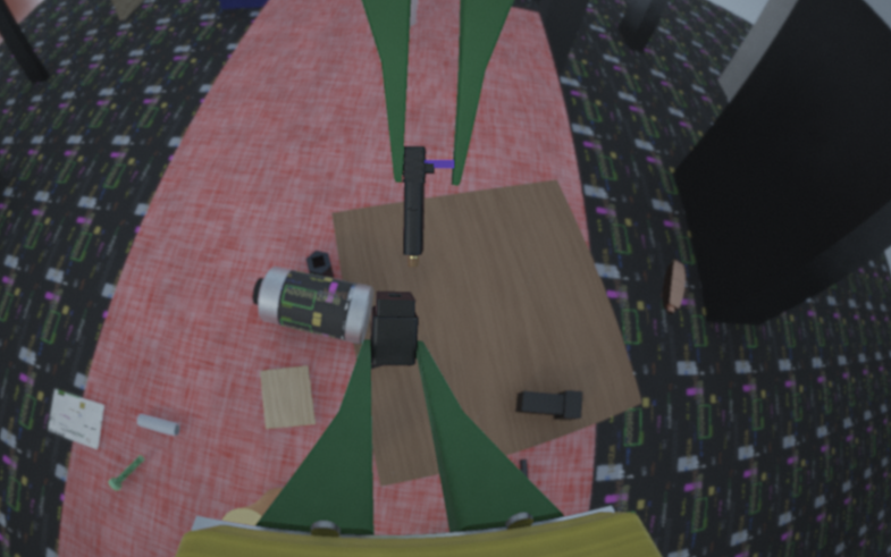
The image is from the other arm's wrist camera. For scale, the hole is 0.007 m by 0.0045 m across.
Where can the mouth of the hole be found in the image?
(395, 295)

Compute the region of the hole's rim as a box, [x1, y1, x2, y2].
[388, 293, 401, 297]

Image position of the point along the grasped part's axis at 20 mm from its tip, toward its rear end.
(414, 210)

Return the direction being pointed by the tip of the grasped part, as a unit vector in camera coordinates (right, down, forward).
[-0.01, 0.99, 0.12]

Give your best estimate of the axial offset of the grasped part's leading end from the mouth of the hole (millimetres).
10.9

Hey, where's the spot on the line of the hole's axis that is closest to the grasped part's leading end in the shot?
(396, 265)

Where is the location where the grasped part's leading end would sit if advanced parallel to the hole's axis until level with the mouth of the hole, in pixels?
(411, 294)

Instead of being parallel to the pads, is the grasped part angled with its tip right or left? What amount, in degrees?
2° right

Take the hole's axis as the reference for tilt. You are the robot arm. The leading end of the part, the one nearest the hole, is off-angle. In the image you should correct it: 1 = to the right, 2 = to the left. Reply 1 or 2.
2

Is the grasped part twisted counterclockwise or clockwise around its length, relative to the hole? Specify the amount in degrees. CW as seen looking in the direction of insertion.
Can't tell exactly from this view: probably between 34° clockwise and 2° clockwise. A closer look or another angle would help.

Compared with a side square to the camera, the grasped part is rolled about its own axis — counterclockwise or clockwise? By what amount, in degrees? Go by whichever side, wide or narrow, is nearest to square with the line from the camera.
Unclear from this view: probably between 14° clockwise and 18° counterclockwise. I'd look again from closer, or from another side.

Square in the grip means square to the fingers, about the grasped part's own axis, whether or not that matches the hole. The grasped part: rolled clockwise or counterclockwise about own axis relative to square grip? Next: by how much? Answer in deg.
Can't tell exactly from this view: somewhere between 18° clockwise and 14° counterclockwise. A closer look or another angle would help.
